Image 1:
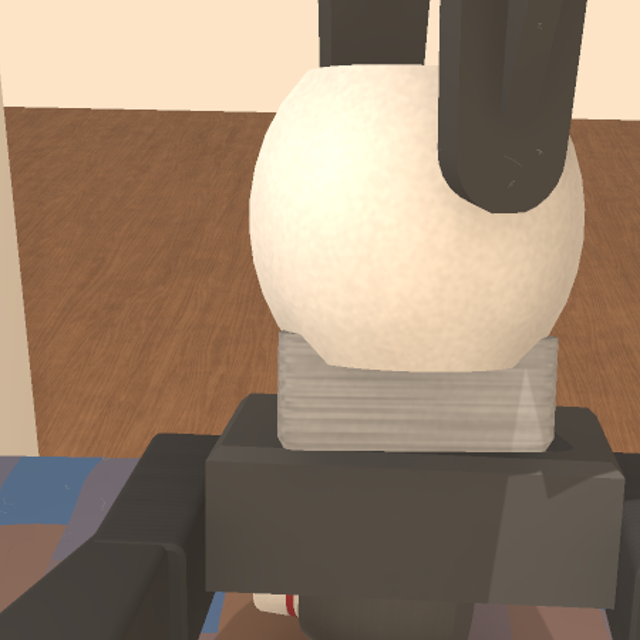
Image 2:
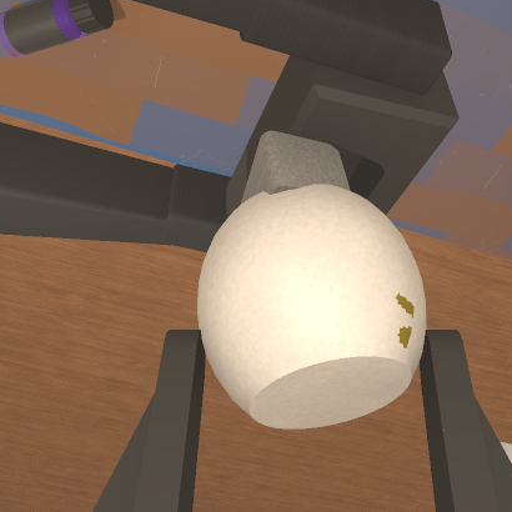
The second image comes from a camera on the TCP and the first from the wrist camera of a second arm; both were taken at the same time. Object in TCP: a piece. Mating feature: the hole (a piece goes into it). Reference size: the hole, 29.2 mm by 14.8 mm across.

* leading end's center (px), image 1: (410,439)
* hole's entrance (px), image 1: (439,428)
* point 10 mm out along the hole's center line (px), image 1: (443,341)
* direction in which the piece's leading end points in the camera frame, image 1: [-0.03, 0.99, 0.15]
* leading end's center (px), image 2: (284,186)
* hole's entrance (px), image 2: (324,201)
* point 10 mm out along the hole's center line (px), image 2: (330,246)
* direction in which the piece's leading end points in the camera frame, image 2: [-0.19, -0.76, 0.62]
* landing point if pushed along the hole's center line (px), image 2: (283,181)
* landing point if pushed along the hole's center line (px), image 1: (410,449)
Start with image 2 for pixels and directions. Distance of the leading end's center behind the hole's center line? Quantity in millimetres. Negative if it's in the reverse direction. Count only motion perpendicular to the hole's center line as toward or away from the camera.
-6.8
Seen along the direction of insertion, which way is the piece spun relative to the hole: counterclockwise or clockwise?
It's spun counterclockwise.
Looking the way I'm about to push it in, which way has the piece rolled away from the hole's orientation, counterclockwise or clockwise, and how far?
Counterclockwise, 8°.
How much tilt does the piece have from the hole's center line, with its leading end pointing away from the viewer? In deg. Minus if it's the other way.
-2
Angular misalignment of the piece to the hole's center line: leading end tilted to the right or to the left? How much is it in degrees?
left, 5°
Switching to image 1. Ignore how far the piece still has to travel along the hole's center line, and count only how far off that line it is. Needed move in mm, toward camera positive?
-9.0 mm
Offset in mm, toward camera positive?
9.0 mm
